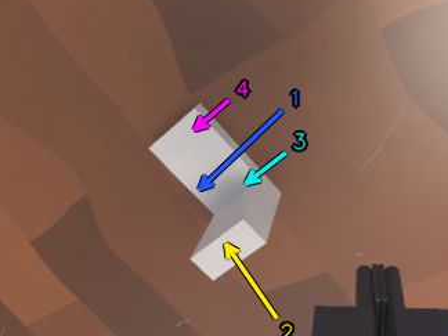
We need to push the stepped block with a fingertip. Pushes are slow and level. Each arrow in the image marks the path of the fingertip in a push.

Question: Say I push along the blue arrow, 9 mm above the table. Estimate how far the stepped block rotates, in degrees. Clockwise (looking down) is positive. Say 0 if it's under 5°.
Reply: -52
